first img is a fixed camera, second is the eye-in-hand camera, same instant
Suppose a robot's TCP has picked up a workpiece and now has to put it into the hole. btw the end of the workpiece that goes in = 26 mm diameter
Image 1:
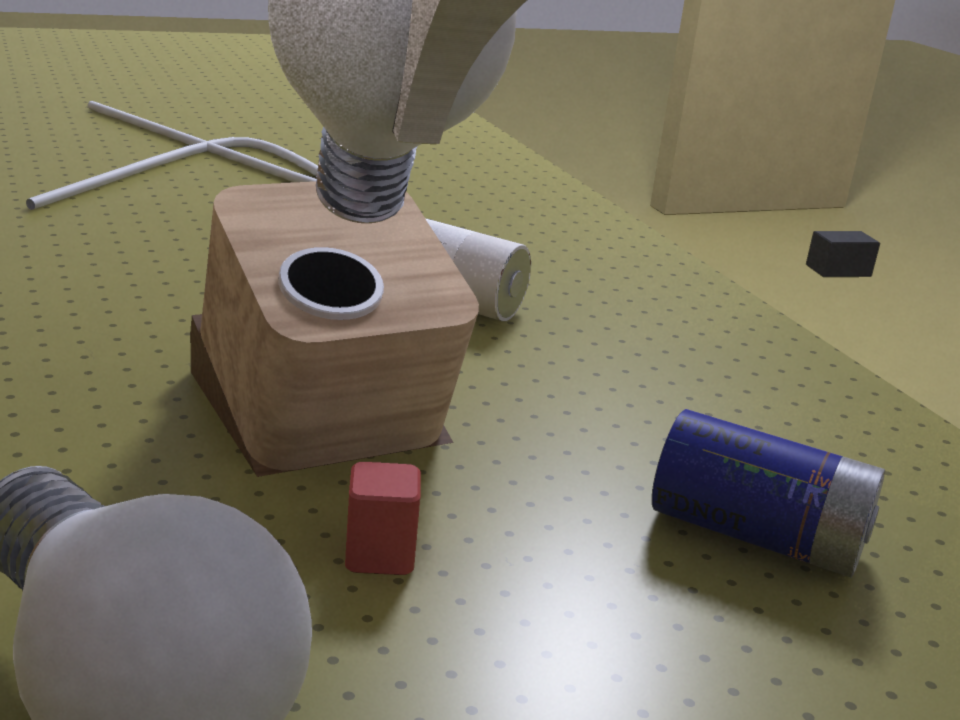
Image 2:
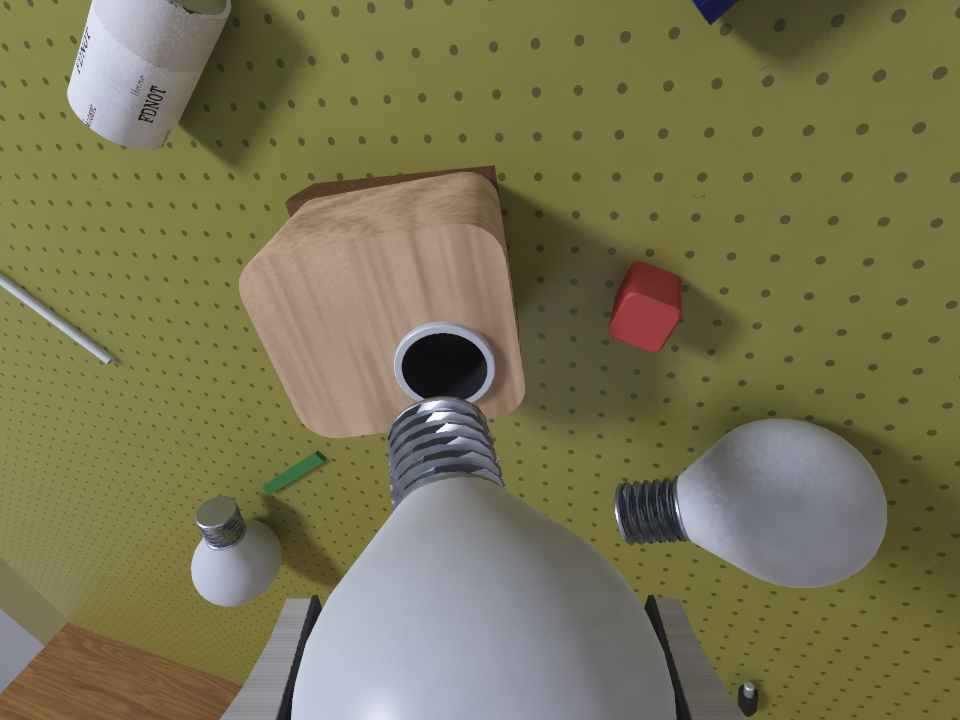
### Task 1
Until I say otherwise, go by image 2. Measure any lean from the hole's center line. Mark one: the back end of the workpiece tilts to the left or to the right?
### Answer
right
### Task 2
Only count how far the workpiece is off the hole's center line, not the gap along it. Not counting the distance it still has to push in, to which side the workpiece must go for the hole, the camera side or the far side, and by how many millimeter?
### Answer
To the far side, 3.0 mm.
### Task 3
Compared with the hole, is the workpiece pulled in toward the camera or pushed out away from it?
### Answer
Pulled in
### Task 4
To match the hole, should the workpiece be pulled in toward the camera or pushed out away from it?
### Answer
Pushed out
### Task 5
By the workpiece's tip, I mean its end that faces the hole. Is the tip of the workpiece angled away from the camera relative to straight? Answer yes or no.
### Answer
no
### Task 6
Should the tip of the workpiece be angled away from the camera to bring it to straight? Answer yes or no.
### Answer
yes
